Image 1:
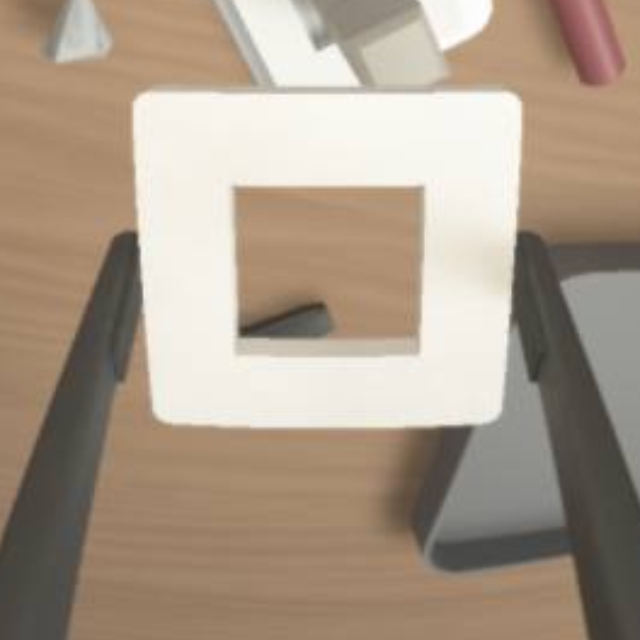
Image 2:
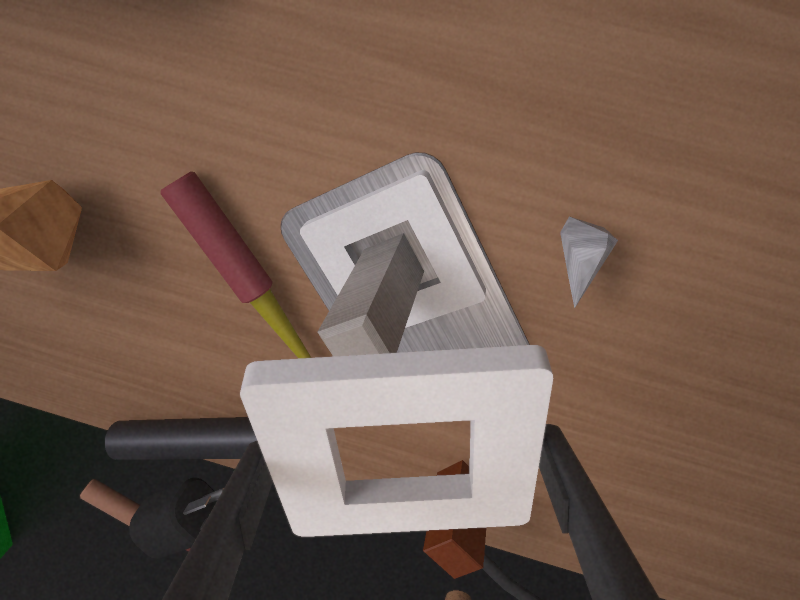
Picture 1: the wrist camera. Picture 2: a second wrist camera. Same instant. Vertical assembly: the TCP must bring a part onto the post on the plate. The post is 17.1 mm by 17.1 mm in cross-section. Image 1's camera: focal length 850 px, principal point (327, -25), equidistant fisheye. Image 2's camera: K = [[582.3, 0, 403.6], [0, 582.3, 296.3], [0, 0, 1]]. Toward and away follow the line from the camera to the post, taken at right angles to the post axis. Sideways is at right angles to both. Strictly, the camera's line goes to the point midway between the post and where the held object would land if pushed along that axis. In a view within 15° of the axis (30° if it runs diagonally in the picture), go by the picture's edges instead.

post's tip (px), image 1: (401, 61)
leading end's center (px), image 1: (327, 259)
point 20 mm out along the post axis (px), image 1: (433, 101)
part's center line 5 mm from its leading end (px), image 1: (327, 273)
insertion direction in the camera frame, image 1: [-0.20, -0.26, 0.94]
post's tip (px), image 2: (353, 350)
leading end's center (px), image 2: (403, 441)
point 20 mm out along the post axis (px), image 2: (334, 393)
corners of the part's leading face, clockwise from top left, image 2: (242, 360), (547, 342), (524, 501), (297, 513)
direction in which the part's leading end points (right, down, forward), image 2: [-0.02, -0.66, 0.75]
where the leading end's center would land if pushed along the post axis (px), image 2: (435, 319)
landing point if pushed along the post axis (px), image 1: (280, 127)

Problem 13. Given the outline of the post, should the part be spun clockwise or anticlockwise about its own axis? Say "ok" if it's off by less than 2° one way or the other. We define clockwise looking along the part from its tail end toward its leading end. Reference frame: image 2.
anticlockwise

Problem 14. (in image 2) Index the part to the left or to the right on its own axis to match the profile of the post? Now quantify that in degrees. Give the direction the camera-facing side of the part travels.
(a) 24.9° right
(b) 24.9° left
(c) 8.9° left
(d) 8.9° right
b

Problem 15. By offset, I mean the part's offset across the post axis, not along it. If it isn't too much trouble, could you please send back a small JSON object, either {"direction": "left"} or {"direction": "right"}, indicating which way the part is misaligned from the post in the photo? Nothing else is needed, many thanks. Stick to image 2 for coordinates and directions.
{"direction": "right"}

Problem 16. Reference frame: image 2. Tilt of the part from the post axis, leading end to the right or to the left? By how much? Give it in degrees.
left, 14.6°

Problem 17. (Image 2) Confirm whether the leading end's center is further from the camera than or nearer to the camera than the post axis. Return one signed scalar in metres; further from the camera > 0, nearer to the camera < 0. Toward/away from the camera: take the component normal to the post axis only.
-0.0199

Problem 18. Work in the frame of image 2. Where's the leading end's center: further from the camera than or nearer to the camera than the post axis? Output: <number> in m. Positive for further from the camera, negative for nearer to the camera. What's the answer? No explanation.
-0.0199

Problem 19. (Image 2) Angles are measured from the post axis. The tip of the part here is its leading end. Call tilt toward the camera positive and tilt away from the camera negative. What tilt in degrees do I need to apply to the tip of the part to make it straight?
-7.1°

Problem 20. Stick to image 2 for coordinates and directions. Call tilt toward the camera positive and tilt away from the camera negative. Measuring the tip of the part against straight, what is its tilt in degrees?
+7.1°
